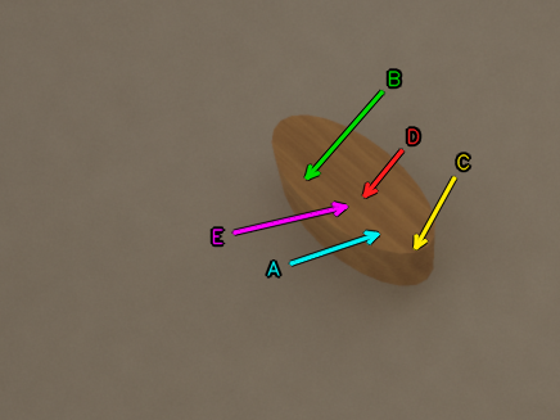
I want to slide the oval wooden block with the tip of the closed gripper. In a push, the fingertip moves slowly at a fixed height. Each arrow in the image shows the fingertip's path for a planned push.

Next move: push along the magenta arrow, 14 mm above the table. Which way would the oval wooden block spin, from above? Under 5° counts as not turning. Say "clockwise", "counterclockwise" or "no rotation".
no rotation
